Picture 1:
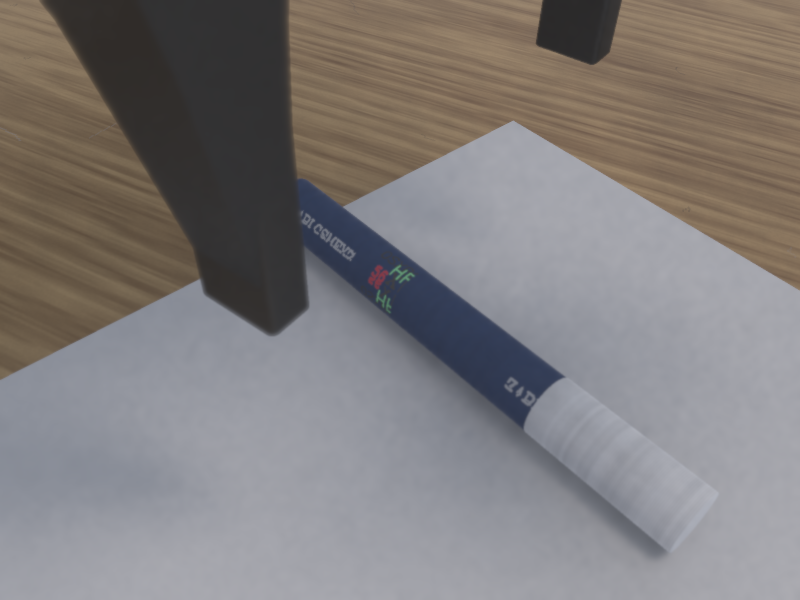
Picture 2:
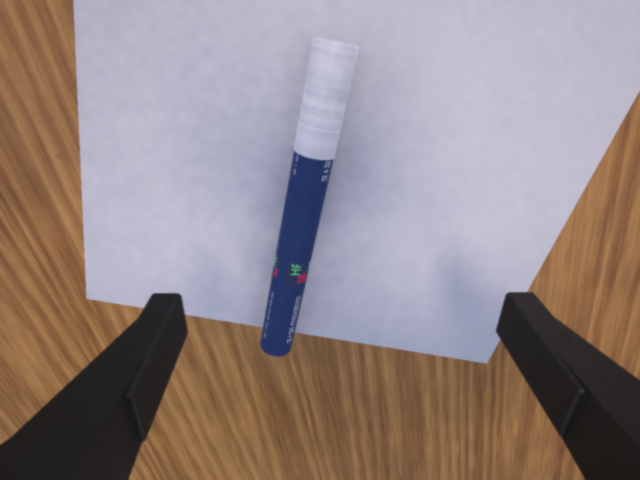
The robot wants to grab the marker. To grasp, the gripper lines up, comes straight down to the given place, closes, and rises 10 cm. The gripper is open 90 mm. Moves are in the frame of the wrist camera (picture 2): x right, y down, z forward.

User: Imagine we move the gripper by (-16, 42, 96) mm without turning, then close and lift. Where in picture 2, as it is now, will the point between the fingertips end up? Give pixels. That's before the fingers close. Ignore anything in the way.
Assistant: (302, 360)

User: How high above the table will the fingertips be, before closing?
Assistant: 6 mm

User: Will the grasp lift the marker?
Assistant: No.

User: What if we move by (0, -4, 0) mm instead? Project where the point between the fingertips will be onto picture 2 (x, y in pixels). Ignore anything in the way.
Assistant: (344, 298)

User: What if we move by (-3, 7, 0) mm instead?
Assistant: (335, 337)

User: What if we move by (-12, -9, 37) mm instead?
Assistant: (305, 272)

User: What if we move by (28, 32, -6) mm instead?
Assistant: (447, 435)

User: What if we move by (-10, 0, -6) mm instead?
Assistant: (307, 317)

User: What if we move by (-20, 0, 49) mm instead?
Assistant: (287, 292)

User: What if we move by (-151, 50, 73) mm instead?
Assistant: (10, 393)

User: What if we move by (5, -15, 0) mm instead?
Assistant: (360, 259)
